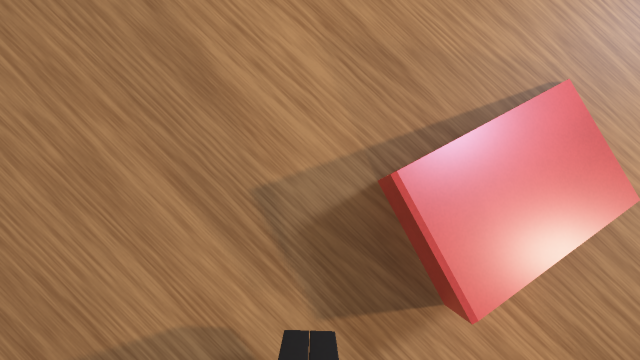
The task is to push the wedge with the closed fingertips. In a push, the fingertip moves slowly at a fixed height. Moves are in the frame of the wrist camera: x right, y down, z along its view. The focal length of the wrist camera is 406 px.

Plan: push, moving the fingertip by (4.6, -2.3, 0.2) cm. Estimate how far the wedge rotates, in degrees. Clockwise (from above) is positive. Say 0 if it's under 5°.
-10
